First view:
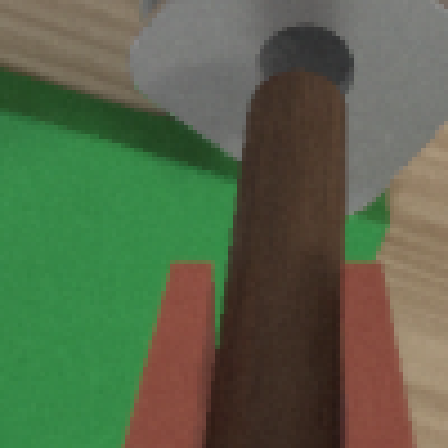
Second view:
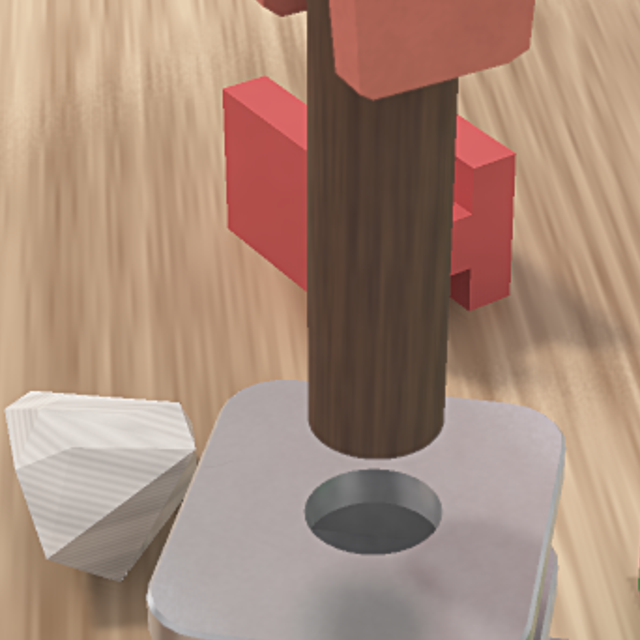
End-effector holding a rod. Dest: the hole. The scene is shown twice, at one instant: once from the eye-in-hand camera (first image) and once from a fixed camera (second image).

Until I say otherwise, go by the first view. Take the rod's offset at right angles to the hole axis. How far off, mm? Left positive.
0.8 mm

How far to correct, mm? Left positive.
-0.8 mm

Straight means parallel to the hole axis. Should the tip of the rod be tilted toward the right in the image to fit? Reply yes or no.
no

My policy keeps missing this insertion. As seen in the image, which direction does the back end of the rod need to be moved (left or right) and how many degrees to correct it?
Right, 2 degrees

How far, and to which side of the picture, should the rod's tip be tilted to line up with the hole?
2° to the left
